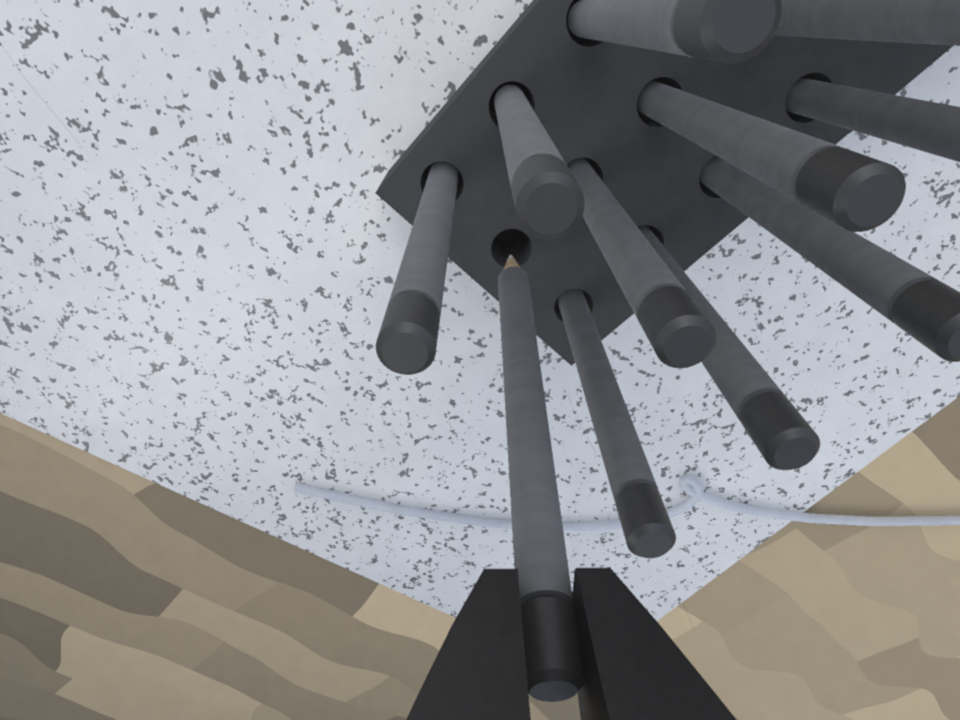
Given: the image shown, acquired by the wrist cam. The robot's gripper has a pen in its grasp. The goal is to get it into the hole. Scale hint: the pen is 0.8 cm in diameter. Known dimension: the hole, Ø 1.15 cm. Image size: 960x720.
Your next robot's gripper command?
Tilt the pen's tail end 8 degrees toward the camera, pivoting on its leading end. Move the pen 1.5 mm toward the camera. Then push it straight in.
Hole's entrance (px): [511, 248]
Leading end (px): [510, 256]
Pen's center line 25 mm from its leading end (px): [515, 305]
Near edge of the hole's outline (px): [508, 228]
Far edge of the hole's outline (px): [514, 267]
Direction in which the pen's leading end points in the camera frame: [-0.01, -0.62, 0.79]
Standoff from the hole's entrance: 2.0 mm
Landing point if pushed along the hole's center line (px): [510, 253]
